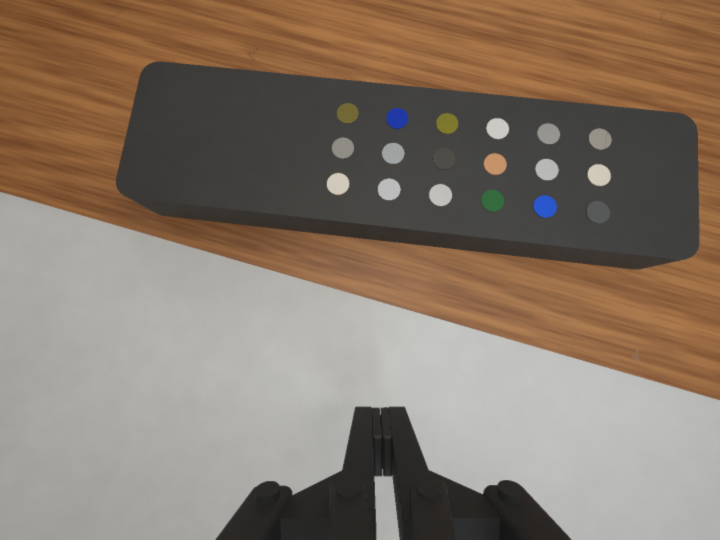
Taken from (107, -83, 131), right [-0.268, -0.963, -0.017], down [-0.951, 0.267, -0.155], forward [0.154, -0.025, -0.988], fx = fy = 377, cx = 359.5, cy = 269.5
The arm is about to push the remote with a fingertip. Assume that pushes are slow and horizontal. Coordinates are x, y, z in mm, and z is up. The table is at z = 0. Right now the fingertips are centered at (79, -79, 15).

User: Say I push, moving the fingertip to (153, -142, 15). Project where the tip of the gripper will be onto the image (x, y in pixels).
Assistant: (502, 142)

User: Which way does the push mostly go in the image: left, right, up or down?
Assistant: up

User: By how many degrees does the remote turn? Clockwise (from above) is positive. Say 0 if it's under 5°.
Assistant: -24
